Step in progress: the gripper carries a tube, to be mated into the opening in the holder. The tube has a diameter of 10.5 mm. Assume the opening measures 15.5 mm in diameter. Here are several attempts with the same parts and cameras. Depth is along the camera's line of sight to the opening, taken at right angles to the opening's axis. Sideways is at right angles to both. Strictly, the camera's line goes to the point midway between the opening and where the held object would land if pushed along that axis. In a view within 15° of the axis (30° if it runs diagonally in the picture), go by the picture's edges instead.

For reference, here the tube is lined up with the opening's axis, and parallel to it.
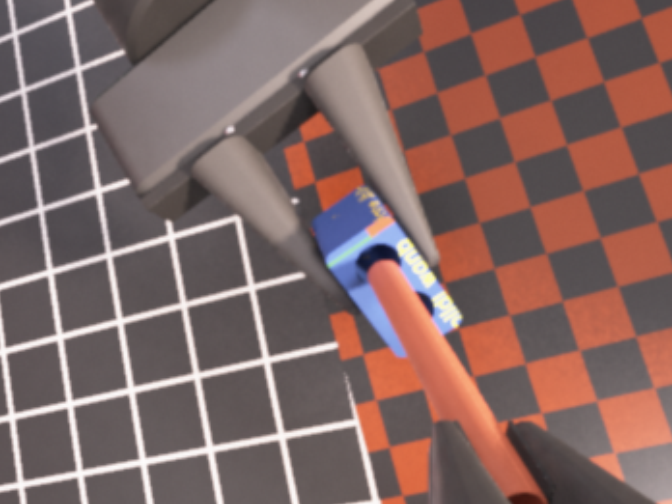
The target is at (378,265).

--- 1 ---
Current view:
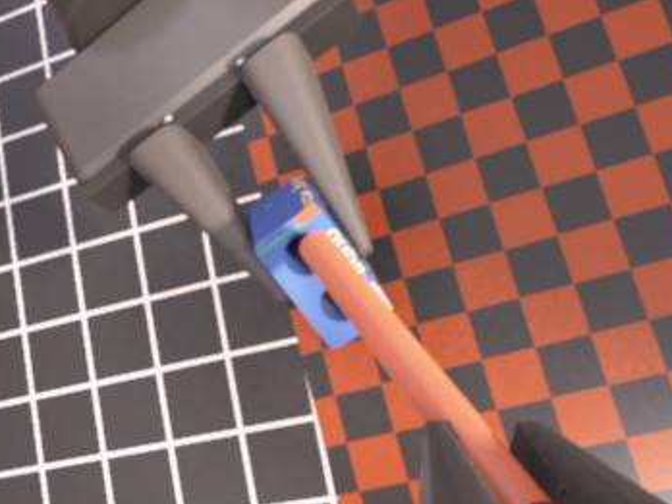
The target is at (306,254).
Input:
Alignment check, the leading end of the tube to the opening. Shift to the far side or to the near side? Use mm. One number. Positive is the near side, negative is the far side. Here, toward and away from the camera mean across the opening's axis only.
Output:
-7.0
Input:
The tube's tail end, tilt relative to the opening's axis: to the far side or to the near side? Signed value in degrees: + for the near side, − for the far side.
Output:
-12

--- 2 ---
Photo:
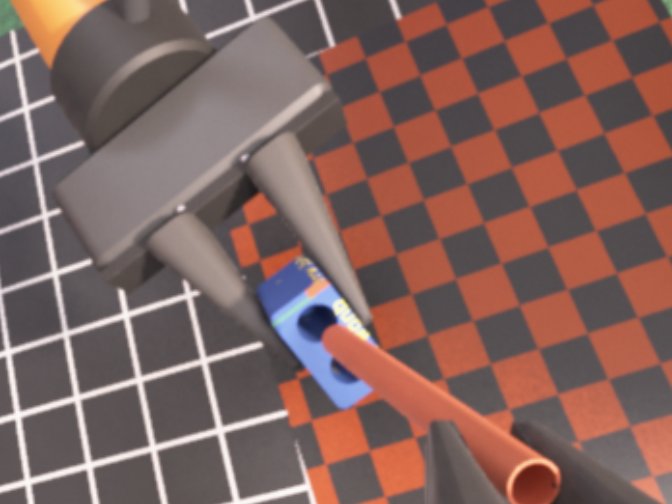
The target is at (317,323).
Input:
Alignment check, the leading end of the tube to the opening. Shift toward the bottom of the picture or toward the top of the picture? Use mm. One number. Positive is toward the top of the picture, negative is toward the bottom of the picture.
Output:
-5.1
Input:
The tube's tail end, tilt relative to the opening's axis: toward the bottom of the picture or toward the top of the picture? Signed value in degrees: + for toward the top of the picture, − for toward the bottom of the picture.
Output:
7
